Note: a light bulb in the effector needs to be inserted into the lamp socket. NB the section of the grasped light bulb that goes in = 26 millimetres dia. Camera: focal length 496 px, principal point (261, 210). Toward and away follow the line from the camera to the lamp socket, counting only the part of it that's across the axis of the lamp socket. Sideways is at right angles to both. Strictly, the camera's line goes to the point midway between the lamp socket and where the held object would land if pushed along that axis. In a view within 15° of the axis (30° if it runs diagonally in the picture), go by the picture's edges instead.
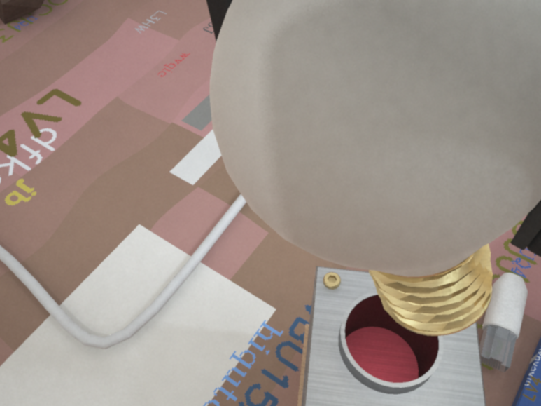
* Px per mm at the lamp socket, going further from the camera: 3.1
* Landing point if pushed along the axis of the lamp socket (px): (407, 337)
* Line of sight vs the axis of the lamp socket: 24.5°
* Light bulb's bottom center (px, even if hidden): (435, 289)
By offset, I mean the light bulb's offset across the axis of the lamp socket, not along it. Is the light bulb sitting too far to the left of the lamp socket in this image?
No
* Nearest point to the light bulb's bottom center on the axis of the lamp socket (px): (415, 287)
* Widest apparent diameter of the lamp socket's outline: 98 px
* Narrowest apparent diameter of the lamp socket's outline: 84 px
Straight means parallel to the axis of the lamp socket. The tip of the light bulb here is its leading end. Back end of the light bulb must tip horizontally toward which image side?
Right
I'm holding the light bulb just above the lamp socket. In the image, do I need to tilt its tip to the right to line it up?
No
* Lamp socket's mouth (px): (391, 335)
